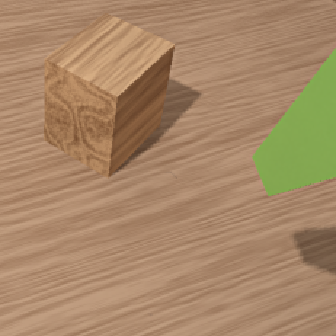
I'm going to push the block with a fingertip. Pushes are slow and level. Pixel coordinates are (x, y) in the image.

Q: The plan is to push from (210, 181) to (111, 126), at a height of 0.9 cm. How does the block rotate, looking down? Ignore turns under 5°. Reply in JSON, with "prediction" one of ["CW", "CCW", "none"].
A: {"prediction": "none"}
